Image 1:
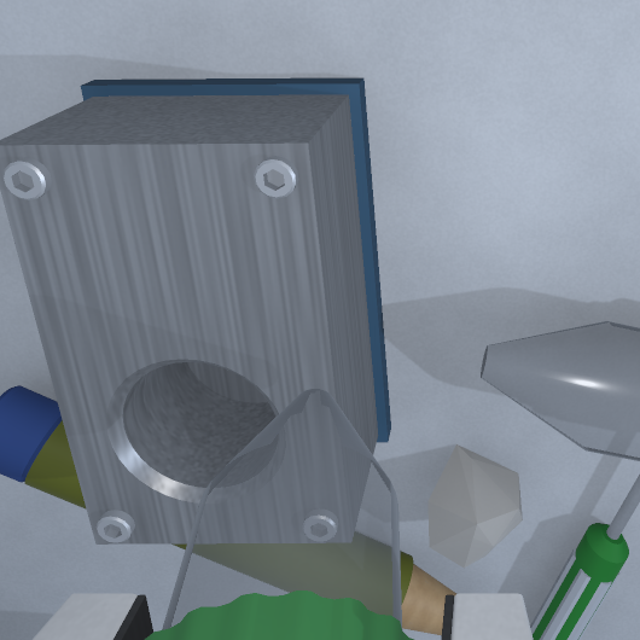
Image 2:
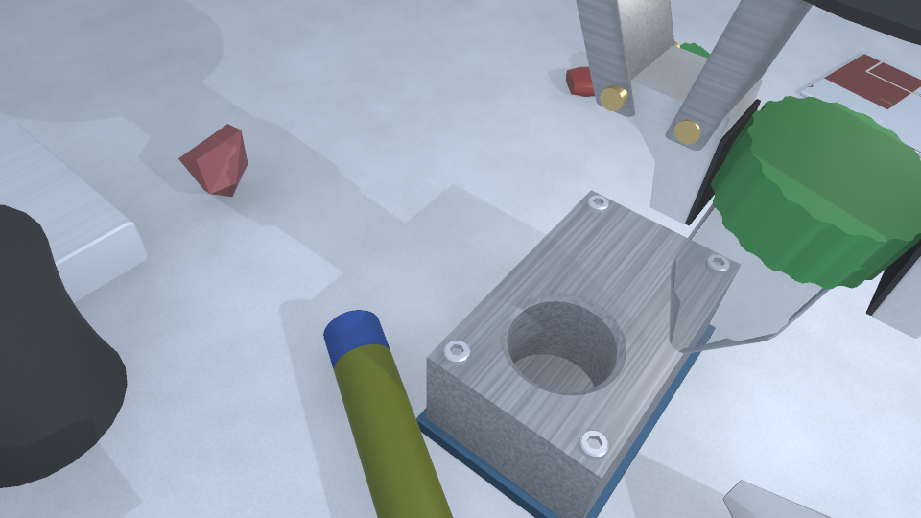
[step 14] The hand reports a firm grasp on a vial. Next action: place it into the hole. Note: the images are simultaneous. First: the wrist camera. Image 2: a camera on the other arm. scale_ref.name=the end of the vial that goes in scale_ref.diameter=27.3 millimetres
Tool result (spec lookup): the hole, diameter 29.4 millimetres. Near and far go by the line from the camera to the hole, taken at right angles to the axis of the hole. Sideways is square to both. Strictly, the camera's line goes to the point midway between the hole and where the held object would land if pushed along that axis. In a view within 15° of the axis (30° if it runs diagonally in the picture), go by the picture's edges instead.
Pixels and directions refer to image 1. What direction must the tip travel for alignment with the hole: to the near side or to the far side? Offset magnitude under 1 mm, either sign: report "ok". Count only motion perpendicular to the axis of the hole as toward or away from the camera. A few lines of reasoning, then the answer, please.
Image 1: tip at (314, 405), hole at (196, 434)
Image 2: tip at (682, 341), hole at (563, 340)
Let g be the gap along the axis, d the offset away from image 1's camera, and s the offset to the right in image 1
s ≈ 16.3 mm
In image 1 it looks -11.6 mm out along the axis: 0.7 g + 0.71 d - 0.05 s = -11.6
In image 2 it looks 7.9 mm out along the axis: 0.6 g - 0.54 d - 0.59 s = 7.9
Solving: g = 8.2 mm, d = -23.3 mm
So: Far side
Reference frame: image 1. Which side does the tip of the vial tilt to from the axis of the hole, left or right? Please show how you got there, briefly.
Tip at (314, 405)
30 mm back along its center line: (296, 550)
If it were straight, that would be at (257, 551)
The difference has a component of 34.1 px right
At about 7.54 px/mm, that's 34.1 / 7.54 = 4.5 mm
Its back end leans asin(4.5 / 30) = 9° that way, so its tip points left
So: Left
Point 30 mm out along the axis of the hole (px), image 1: (116, 571)
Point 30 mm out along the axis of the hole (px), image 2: (583, 264)
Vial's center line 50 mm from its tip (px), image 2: (797, 214)
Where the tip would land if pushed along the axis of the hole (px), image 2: (672, 359)
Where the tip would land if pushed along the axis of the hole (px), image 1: (326, 375)
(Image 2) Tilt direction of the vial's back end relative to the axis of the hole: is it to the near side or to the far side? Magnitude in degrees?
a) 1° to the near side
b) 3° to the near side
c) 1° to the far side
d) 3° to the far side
b
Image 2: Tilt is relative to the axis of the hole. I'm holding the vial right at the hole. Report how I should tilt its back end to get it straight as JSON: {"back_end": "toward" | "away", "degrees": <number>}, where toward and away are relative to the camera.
{"back_end": "away", "degrees": 3}
